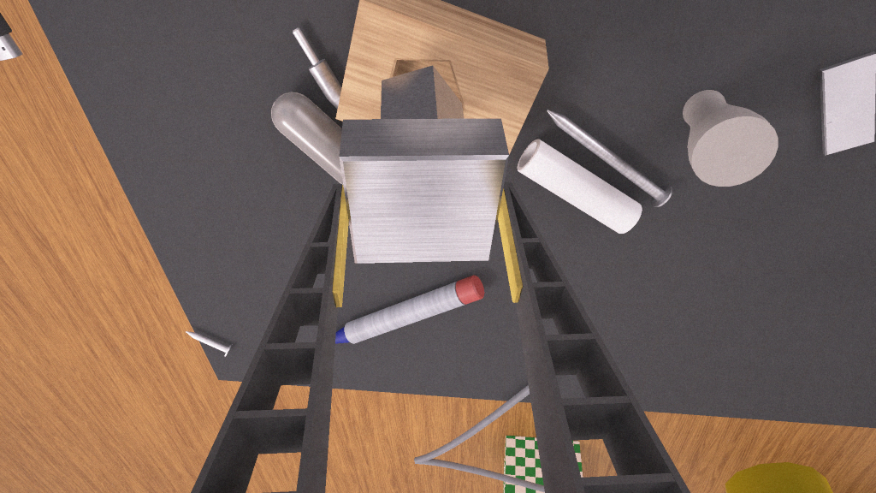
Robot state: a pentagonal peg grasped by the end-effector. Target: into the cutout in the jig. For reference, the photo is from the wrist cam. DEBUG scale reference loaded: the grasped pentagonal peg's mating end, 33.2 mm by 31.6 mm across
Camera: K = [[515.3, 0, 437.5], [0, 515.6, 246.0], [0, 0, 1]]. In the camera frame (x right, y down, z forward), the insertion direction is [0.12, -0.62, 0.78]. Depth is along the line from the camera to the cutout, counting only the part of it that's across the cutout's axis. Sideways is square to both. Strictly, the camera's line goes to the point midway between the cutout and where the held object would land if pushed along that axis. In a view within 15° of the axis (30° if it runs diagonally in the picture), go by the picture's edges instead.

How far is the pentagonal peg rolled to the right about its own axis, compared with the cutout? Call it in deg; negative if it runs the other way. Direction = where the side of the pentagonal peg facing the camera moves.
-15

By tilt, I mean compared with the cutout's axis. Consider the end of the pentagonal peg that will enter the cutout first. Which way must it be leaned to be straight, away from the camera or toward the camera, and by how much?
Away from the camera, 7°

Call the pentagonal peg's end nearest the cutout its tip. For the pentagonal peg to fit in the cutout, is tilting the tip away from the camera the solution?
Yes

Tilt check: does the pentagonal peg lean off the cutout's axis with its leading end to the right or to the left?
Left

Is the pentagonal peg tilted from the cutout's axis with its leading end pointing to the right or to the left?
Left

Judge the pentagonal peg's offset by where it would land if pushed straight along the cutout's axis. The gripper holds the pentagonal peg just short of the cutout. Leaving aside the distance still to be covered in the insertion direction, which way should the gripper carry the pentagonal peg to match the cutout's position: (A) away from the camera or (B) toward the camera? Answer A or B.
A

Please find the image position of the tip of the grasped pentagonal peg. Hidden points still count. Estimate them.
[418, 103]

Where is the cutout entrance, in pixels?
[423, 96]

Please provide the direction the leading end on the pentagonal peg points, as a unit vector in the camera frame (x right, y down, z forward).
[-0.05, -0.77, 0.64]

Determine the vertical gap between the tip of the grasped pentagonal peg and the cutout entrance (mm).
17 mm

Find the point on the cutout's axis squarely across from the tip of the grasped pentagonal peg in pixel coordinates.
[417, 112]

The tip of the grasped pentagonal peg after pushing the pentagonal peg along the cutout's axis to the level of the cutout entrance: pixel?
[424, 87]

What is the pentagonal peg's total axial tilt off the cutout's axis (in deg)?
15°
